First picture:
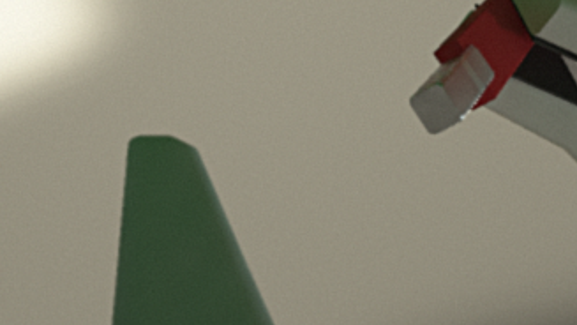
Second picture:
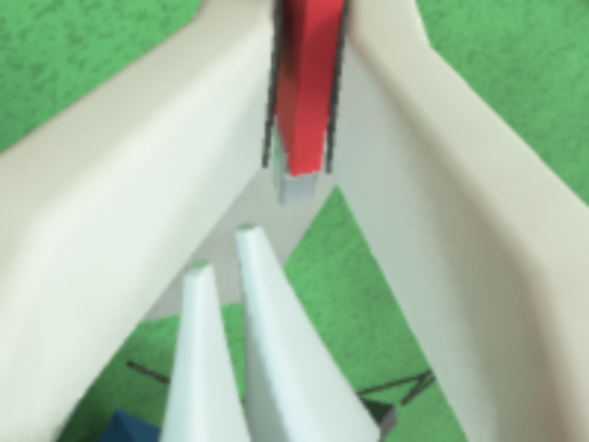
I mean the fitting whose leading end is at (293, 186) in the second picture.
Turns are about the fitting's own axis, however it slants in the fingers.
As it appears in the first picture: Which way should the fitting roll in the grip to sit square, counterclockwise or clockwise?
Counterclockwise
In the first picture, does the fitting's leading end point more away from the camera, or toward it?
Toward
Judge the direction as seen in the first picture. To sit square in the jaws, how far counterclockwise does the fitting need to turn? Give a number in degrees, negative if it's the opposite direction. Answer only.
19
